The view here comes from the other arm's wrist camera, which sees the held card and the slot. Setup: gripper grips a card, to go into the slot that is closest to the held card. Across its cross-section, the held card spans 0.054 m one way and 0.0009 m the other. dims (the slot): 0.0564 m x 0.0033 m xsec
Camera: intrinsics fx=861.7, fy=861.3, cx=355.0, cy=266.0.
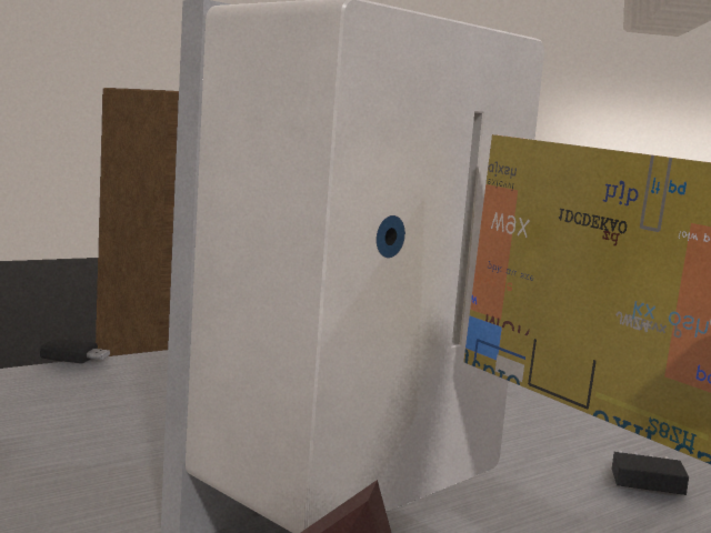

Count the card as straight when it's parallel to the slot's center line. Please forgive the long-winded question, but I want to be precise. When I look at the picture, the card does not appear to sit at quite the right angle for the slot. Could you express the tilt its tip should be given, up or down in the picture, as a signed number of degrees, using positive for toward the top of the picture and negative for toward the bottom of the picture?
-3°
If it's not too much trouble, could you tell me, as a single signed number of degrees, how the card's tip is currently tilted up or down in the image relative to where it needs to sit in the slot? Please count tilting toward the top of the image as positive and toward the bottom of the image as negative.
+3°
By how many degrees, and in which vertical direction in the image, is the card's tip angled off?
3° up
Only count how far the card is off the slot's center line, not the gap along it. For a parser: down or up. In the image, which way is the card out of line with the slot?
down
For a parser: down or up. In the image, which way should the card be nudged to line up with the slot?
up
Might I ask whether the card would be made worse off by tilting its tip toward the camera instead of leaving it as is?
No
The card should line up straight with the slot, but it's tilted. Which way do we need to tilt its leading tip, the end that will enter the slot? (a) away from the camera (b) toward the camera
b
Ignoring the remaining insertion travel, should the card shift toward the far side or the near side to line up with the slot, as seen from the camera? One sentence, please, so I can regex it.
It should shift toward the far side.
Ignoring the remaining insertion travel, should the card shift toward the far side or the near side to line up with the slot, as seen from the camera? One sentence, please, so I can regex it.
It should shift toward the far side.
